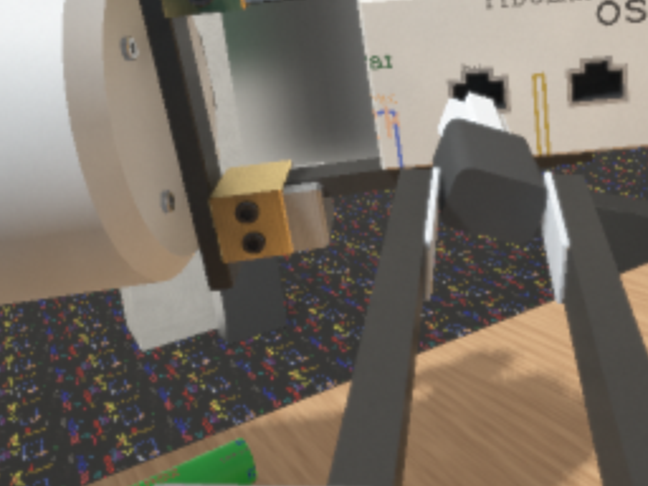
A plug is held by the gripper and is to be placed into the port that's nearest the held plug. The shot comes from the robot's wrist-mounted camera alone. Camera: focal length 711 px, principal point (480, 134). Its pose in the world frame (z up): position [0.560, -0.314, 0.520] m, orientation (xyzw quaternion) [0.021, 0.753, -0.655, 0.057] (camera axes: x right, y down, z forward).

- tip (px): (470, 120)
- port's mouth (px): (479, 96)
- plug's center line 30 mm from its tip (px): (491, 192)
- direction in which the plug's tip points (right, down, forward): [-0.13, -0.41, 0.90]
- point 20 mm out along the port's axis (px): (480, 122)
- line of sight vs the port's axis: 15.4°
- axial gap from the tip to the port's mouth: 22.0 mm
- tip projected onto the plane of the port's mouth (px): (471, 91)
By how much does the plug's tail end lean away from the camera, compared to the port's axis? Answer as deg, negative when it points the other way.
6.2
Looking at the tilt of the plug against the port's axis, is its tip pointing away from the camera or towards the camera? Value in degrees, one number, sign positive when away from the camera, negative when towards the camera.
-6.2
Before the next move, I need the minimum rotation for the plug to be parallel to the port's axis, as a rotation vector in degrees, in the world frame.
[7, -1, -6]
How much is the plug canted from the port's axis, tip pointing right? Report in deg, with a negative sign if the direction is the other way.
-6.7
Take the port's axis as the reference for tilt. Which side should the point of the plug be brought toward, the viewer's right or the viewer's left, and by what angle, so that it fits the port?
The viewer's right, 6.7°
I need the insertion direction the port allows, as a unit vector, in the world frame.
[0.03, -0.98, 0.18]
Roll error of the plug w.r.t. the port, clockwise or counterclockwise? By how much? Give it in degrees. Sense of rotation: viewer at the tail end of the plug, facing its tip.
clockwise, 25.6°
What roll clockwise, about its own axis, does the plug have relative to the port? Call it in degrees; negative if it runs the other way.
25.6
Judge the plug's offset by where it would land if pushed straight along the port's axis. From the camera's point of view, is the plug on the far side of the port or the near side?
The near side
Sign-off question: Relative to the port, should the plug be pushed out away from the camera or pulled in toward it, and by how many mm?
Out away from the camera, 1.1 mm
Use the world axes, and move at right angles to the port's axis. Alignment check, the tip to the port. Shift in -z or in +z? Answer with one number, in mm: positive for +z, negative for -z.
-1.3
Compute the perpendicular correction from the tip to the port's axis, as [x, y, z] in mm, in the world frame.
[-1.7, -0.3, -1.3]
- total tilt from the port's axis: 9.1°
